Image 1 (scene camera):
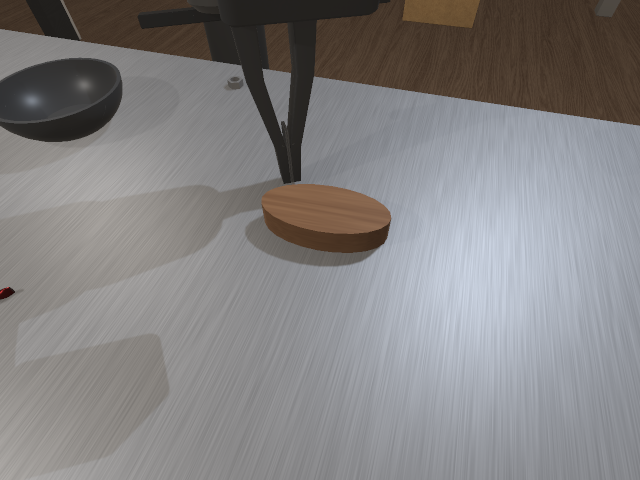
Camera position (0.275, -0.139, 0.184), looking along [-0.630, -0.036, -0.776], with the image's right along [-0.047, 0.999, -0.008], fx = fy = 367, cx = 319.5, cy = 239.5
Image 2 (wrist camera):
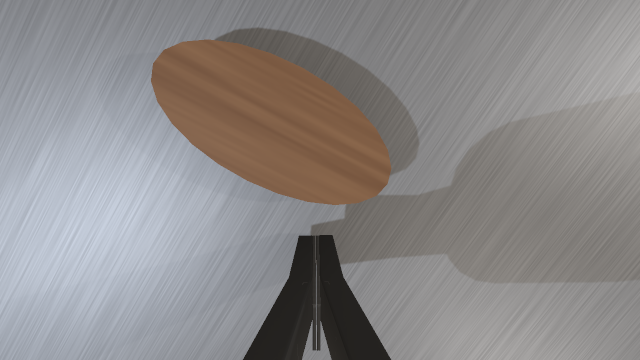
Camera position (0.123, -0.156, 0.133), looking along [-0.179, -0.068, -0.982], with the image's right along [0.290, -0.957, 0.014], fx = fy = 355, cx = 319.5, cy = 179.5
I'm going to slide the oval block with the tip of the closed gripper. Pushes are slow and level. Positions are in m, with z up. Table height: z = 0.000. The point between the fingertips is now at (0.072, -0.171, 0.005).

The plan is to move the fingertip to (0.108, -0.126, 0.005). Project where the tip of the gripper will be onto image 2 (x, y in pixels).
(222, 126)

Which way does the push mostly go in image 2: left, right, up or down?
up

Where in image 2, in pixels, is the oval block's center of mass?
(277, 124)

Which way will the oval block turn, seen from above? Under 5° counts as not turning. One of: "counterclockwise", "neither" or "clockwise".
clockwise
